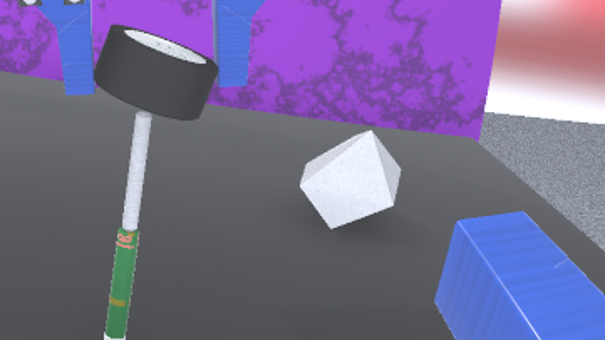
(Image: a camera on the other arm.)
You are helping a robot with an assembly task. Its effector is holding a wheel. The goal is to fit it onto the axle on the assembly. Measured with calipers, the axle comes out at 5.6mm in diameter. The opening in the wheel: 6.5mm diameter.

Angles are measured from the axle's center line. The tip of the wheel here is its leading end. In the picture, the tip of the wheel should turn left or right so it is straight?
right
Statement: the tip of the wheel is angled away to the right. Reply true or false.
false
